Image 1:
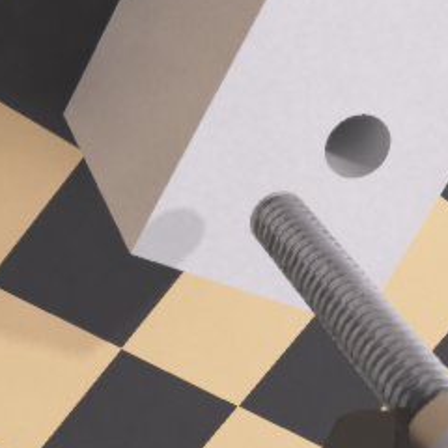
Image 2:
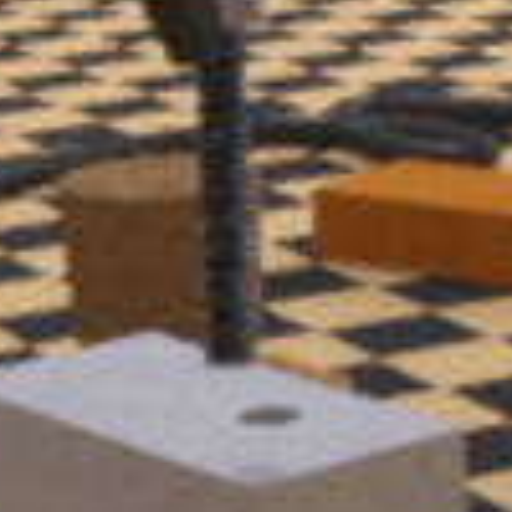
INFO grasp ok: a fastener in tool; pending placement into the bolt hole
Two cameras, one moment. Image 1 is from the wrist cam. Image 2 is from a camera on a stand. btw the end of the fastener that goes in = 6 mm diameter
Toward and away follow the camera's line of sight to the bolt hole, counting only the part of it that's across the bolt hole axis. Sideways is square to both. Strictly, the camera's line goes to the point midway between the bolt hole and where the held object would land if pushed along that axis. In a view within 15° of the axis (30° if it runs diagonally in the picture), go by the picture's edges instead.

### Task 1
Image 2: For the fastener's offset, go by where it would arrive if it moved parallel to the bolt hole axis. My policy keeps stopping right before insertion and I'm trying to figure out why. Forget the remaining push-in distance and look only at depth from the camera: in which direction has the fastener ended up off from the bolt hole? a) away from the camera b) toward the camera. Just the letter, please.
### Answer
b

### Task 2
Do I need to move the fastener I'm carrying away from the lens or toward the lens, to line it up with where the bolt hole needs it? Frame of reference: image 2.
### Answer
I need to move it away from the lens.

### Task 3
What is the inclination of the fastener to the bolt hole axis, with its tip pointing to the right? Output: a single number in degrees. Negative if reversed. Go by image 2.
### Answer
-2

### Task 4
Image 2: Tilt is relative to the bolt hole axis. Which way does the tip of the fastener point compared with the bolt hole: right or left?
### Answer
Left

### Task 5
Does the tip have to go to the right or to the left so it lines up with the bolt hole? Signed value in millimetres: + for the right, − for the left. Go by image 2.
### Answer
3.9

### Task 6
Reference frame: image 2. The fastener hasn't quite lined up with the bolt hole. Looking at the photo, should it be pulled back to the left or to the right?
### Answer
It should be pulled back to the right.

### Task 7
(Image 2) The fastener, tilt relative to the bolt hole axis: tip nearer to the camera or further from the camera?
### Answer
nearer

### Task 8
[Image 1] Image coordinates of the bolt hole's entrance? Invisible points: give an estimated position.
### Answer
(358, 146)

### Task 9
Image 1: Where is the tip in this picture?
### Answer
(277, 216)

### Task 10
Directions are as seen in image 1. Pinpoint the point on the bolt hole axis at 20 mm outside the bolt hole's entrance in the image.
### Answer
(433, 240)

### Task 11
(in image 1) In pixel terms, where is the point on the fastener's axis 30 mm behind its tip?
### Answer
(415, 387)

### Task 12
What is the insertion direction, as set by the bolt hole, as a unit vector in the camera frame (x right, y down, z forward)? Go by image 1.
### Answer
[-0.41, -0.55, 0.72]

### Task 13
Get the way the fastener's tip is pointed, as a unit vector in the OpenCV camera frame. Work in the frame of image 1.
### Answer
[-0.47, -0.54, 0.70]

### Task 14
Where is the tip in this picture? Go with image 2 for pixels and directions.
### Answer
(230, 363)

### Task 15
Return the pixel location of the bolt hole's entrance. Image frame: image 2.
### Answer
(268, 416)

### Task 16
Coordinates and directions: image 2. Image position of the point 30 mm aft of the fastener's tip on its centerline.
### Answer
(221, 87)

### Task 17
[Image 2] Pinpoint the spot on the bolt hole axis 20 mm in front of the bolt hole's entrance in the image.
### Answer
(258, 243)

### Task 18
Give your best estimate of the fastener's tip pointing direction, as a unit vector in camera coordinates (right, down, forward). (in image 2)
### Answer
[0.02, 0.98, 0.18]

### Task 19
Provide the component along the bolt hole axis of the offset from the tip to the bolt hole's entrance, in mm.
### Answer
9.5 mm

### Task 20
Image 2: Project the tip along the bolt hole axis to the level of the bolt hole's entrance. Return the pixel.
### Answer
(235, 447)

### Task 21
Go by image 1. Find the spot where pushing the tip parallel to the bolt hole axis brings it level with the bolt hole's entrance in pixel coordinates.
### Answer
(247, 172)
